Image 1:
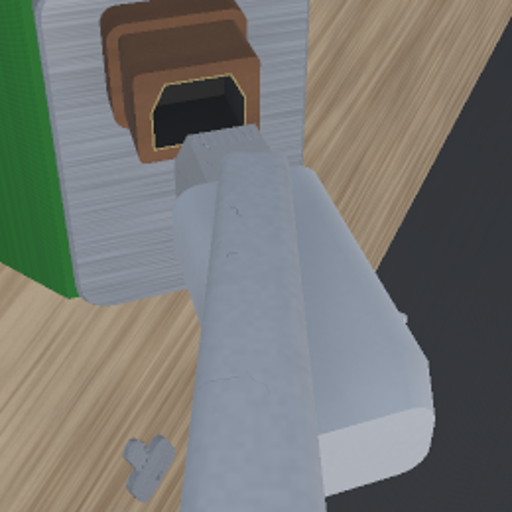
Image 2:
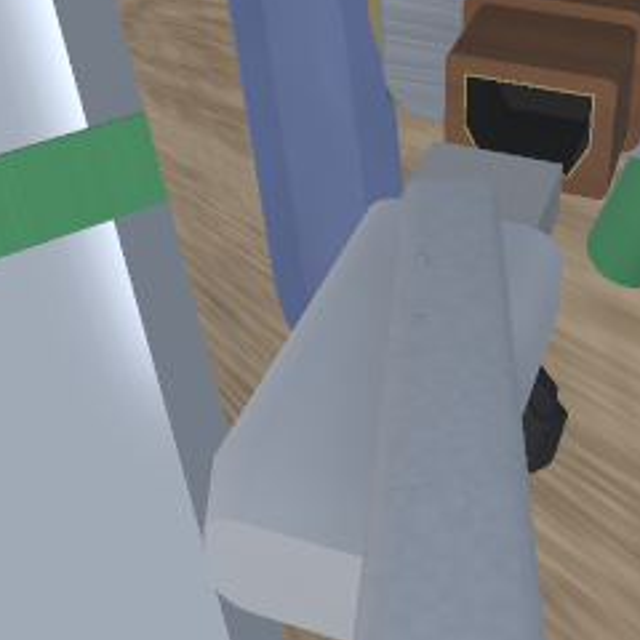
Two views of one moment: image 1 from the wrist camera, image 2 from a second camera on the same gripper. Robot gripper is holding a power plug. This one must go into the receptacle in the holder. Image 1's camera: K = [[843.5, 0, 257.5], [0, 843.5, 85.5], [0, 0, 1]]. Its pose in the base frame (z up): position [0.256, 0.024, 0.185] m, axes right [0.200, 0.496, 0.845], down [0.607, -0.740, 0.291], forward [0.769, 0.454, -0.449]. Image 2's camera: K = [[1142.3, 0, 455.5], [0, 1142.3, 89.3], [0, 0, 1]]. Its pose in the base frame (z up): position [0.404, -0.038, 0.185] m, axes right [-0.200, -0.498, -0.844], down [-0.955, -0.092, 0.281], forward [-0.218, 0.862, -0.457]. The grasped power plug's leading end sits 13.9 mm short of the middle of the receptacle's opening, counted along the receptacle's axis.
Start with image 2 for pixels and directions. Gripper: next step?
It's lined up and straight, so push it straight in.
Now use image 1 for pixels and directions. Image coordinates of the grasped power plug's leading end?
(221, 158)
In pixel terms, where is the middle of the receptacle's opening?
(199, 111)
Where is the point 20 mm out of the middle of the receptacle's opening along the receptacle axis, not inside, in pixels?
(232, 182)
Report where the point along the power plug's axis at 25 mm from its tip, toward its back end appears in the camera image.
(272, 269)
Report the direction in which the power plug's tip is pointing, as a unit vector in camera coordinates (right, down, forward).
[-0.30, -0.52, 0.80]
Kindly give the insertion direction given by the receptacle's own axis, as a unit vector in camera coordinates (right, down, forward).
[-0.30, -0.51, 0.80]
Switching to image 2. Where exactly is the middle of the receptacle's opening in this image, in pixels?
(526, 127)
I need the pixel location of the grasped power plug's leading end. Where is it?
(496, 192)
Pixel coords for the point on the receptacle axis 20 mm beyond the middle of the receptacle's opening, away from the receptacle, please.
(481, 223)
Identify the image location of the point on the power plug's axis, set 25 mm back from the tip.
(425, 338)
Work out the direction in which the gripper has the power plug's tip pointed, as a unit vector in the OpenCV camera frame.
[0.30, -0.50, 0.81]
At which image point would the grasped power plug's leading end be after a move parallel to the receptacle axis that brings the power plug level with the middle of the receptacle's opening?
(526, 127)
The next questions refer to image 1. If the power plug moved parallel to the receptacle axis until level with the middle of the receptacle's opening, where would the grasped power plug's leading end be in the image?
(199, 111)
